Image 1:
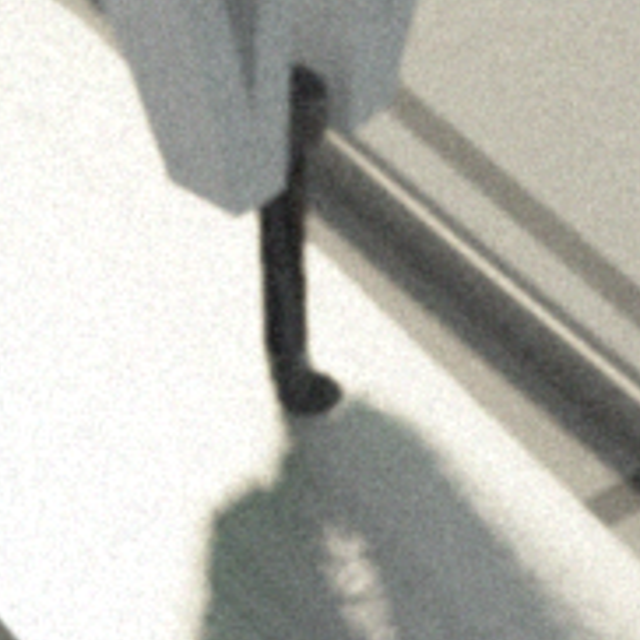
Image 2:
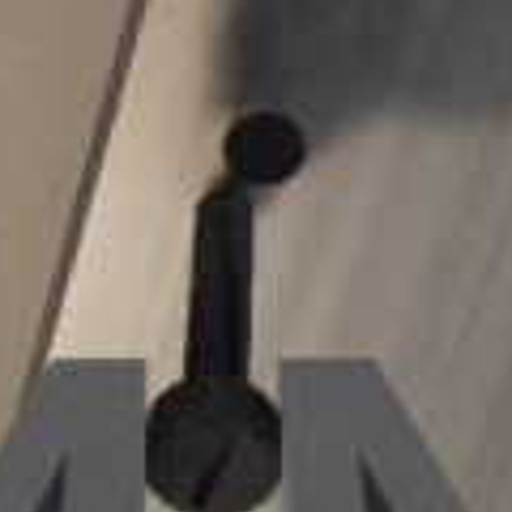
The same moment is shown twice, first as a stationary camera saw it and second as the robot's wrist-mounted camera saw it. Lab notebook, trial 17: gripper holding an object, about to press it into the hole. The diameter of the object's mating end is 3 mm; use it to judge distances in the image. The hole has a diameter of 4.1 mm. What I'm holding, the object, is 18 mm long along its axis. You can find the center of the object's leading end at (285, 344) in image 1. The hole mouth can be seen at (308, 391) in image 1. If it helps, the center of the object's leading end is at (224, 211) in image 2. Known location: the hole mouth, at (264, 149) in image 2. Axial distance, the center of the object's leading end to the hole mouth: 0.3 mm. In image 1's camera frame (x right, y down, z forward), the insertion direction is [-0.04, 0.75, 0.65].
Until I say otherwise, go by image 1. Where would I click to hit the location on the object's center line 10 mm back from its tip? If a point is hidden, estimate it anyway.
(280, 206)
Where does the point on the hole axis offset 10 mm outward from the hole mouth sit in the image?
(313, 262)
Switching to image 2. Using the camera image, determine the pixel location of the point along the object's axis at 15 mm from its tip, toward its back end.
(214, 419)
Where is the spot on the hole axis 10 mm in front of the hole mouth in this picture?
(269, 258)
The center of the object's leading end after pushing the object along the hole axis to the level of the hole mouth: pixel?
(224, 208)
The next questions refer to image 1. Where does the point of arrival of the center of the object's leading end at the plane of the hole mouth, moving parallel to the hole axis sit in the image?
(285, 348)
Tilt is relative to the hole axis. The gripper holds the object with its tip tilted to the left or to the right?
The tip is tilted to the right.
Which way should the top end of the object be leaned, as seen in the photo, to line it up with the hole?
Right
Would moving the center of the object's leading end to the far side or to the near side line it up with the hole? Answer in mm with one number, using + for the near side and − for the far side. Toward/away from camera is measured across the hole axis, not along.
4
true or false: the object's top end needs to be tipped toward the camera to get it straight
true
